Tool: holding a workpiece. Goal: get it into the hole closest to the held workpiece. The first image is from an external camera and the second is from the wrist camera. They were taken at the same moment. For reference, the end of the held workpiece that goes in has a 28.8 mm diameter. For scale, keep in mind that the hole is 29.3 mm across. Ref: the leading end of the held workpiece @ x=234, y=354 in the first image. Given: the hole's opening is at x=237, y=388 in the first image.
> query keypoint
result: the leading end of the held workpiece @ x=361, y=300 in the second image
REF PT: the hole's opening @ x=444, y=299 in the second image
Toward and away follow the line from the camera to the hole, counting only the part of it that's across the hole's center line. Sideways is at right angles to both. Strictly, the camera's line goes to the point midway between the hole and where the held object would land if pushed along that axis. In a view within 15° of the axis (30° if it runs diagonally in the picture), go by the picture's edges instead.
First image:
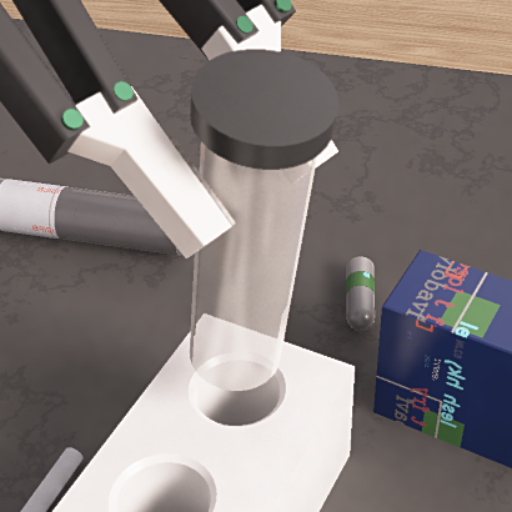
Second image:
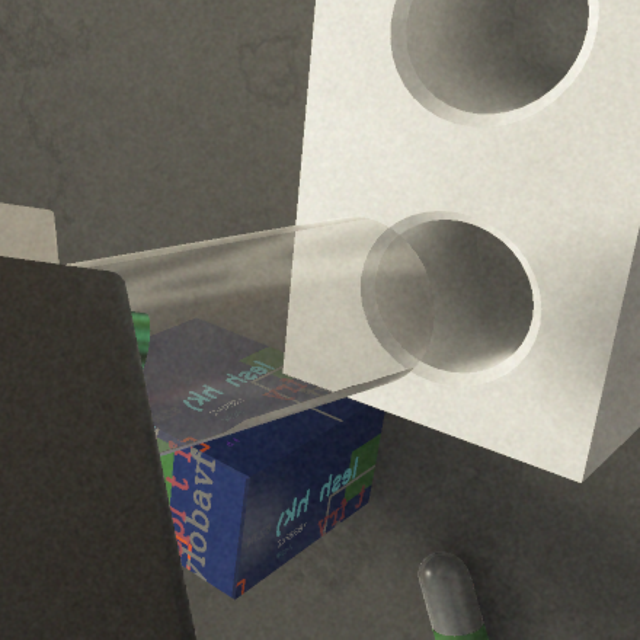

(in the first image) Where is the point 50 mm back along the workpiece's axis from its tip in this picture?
x=247, y=250
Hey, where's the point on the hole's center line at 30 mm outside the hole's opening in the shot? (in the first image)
x=232, y=327
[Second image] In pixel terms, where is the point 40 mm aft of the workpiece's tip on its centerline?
x=179, y=344
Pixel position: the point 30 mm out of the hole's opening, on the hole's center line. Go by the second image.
x=357, y=344
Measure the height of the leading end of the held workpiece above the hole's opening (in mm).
24 mm
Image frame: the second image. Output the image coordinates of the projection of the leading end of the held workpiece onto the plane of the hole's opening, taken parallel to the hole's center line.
x=430, y=268
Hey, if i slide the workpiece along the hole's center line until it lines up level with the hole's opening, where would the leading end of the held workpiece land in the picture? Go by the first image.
x=238, y=402
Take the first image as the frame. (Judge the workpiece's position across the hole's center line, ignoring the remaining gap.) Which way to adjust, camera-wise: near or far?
Far.
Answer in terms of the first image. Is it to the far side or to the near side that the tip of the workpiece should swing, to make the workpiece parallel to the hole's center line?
Near side
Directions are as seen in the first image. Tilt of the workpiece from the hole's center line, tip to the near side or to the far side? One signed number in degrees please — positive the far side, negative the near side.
7
